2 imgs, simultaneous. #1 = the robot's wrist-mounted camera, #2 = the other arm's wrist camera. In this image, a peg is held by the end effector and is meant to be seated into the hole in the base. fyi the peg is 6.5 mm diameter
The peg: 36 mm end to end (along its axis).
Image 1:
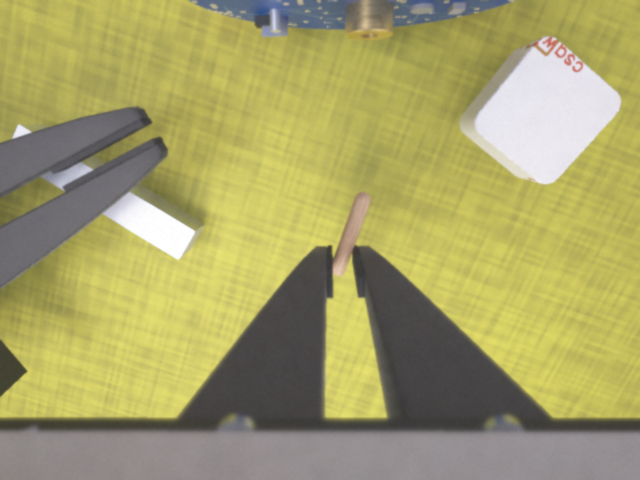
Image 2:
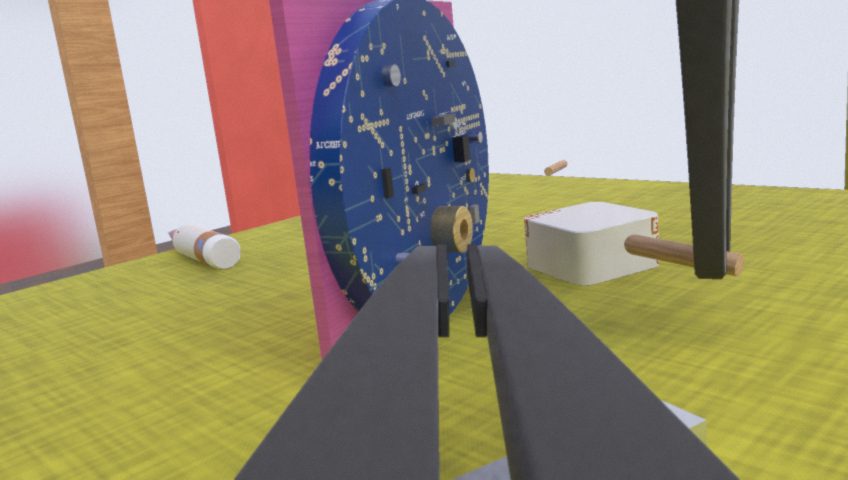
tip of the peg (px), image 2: (625, 242)
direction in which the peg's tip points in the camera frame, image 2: [-0.71, -0.17, 0.68]
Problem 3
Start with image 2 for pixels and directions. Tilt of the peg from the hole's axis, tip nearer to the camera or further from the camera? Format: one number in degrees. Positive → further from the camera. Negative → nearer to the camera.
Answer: 17
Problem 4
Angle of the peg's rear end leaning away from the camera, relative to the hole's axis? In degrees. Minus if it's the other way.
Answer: -17
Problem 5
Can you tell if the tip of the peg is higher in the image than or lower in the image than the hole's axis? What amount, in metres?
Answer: lower, 0.004 m
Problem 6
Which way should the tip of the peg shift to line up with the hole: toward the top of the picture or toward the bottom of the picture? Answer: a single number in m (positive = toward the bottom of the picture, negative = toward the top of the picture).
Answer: -0.004
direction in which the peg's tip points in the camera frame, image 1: [0.30, -0.89, -0.33]
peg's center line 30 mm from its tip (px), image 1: (340, 260)
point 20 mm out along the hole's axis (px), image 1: (368, 96)
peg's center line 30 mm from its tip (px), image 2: (720, 261)
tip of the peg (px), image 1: (365, 192)
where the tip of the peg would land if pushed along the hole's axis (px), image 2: (464, 240)
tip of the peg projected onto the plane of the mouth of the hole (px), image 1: (367, 38)
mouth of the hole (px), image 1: (369, 35)
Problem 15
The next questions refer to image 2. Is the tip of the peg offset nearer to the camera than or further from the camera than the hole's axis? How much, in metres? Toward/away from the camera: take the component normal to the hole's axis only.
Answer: 0.000 m
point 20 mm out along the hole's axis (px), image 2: (519, 229)
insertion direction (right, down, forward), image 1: [-0.02, -0.97, -0.25]
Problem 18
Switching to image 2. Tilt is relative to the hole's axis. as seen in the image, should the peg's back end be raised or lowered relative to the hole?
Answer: it should be raised.
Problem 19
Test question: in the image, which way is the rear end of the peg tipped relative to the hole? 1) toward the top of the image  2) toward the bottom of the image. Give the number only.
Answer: 2
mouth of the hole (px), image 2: (464, 229)
